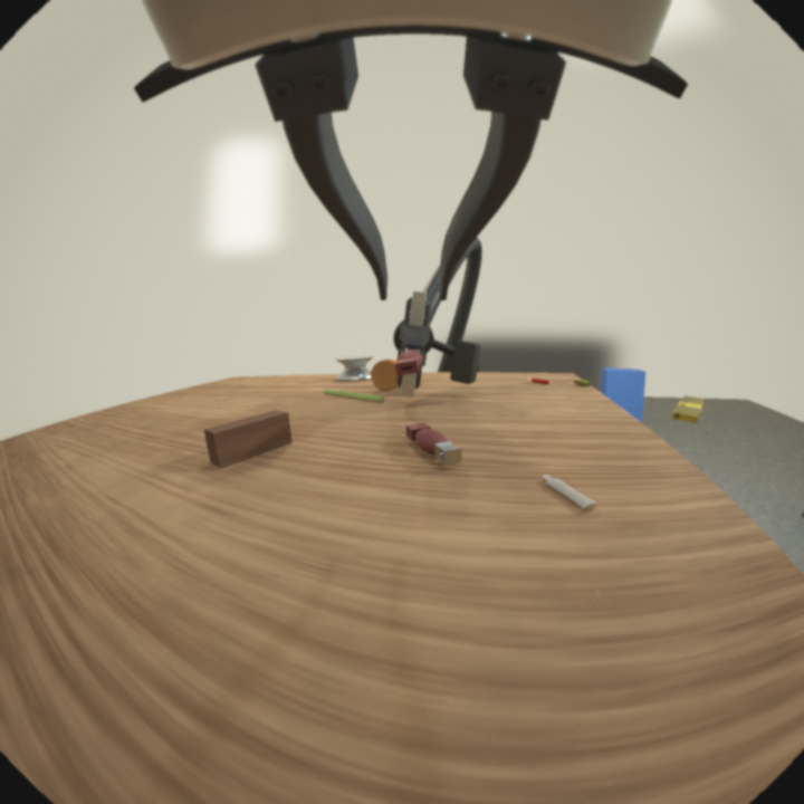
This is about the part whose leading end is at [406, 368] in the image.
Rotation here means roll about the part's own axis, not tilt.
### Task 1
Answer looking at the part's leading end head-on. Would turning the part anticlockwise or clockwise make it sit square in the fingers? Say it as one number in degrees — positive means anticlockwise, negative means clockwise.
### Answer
-16.8
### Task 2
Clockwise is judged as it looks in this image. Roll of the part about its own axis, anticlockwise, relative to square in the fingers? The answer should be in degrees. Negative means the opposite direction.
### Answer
16.8
